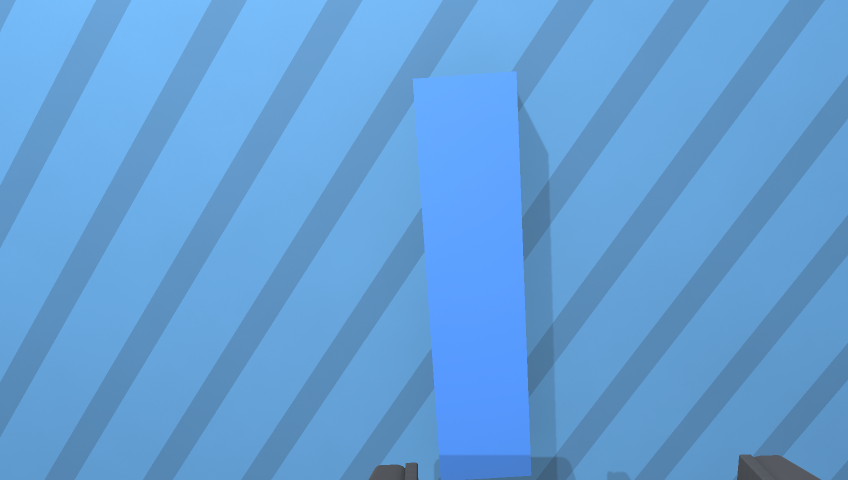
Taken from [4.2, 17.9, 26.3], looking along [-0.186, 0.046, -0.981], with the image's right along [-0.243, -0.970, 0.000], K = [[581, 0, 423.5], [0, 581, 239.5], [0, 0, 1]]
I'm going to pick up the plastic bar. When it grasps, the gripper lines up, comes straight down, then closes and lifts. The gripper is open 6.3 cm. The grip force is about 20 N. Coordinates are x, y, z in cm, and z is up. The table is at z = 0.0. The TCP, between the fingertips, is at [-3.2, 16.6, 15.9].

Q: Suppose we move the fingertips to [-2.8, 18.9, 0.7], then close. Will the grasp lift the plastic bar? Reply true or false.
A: false
